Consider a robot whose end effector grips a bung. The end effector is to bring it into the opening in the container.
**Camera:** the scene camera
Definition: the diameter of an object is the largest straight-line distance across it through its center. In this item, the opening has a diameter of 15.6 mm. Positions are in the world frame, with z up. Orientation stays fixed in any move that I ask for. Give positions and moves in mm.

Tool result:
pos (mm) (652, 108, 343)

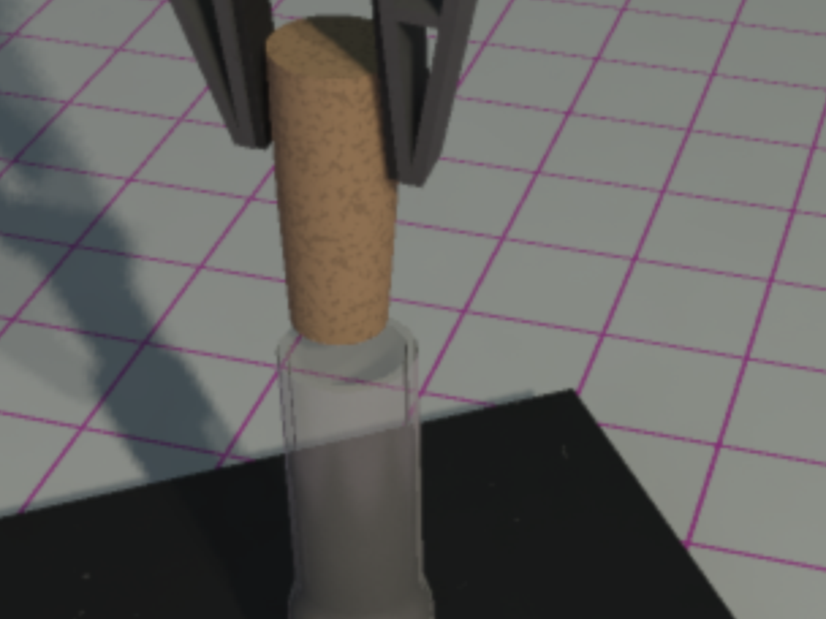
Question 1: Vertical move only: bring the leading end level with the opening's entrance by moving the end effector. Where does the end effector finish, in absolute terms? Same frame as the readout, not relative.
(652, 108, 341)
